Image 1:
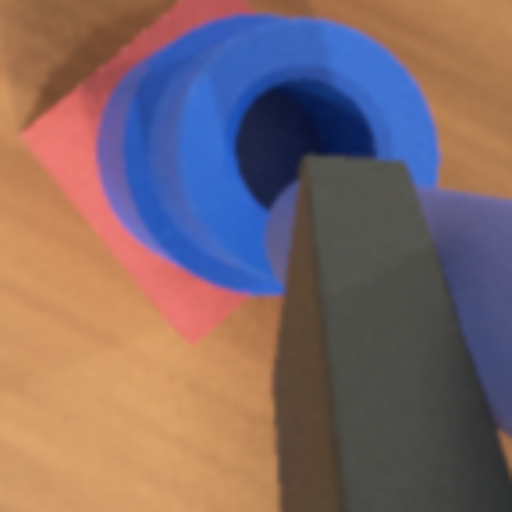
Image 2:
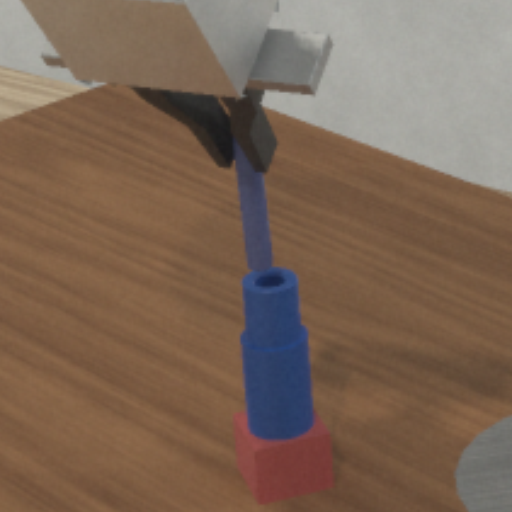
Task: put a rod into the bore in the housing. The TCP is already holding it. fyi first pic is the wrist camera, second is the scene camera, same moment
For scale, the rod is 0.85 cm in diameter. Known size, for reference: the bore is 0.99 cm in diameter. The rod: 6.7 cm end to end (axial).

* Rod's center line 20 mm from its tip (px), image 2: [254, 209]
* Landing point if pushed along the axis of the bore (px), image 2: [262, 286]
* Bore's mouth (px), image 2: [269, 279]
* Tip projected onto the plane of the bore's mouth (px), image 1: [308, 235]
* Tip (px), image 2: [260, 265]
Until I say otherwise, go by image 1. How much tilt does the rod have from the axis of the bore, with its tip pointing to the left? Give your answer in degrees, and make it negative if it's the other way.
-2
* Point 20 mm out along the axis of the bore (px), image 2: [265, 223]
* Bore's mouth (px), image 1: [308, 150]
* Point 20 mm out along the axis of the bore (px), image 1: [373, 149]
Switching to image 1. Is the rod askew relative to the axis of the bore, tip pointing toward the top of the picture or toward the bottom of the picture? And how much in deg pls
1° up
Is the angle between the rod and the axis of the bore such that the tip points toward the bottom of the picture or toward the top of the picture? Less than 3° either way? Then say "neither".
neither
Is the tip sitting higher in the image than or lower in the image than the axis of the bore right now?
Lower
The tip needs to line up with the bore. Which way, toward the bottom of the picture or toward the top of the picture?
Up
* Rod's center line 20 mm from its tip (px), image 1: [397, 266]
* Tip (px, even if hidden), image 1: [330, 240]
